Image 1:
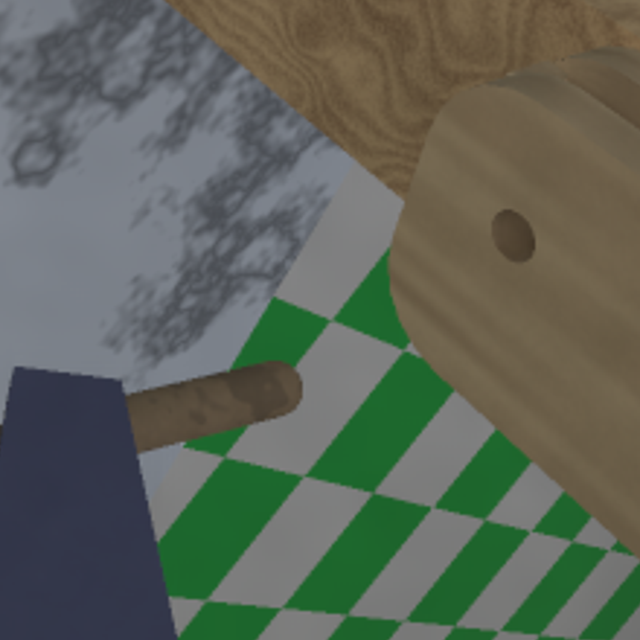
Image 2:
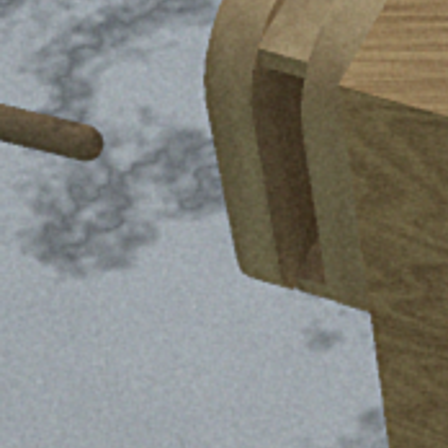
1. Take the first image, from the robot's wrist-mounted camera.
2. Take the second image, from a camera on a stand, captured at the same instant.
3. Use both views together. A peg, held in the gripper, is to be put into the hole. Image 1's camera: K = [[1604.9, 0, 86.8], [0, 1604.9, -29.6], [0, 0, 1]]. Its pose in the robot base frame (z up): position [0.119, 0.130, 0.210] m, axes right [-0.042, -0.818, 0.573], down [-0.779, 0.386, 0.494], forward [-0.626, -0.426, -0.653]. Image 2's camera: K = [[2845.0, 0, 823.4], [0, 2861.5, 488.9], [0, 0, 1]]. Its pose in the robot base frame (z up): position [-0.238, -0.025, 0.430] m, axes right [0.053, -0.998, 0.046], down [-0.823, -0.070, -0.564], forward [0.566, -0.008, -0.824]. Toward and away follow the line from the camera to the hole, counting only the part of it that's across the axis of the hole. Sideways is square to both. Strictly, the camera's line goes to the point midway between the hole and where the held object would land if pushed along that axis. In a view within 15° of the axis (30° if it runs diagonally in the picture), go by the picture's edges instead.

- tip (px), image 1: (296, 383)
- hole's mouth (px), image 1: (513, 236)
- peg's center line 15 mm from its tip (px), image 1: (154, 418)
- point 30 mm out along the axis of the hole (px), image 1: (276, 333)
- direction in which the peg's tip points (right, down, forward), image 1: [0.86, -0.07, 0.51]
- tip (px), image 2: (100, 146)
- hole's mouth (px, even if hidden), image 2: (297, 136)
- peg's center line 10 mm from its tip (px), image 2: (34, 130)
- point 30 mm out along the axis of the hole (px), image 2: (86, 76)
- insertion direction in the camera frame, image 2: [0.95, 0.28, -0.14]
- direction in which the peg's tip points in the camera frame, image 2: [0.93, 0.24, -0.27]
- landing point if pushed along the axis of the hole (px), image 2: (267, 195)
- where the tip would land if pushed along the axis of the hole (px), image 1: (474, 305)
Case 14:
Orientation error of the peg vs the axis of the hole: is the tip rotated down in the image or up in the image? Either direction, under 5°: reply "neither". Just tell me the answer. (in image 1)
down
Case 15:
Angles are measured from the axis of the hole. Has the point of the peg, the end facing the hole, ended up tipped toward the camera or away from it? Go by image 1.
Toward the camera
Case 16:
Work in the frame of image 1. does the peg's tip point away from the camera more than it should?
no
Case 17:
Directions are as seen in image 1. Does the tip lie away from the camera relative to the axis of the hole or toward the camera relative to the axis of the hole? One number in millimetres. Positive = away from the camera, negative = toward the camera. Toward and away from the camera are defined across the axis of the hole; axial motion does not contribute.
9
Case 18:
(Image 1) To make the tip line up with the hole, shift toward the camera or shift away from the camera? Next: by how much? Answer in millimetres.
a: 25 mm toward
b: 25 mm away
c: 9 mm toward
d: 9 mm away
c
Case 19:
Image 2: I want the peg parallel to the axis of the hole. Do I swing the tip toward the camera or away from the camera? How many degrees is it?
away, 8°
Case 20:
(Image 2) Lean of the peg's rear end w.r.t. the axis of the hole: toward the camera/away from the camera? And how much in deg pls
away, 8°
